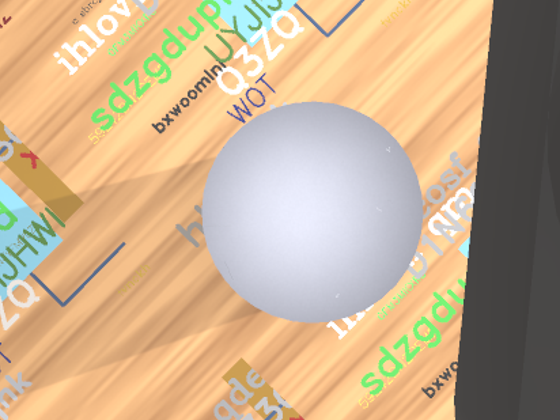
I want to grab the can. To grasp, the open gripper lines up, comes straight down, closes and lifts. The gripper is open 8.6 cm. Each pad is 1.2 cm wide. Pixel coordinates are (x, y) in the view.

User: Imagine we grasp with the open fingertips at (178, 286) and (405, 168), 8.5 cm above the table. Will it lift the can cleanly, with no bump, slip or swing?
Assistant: Yes
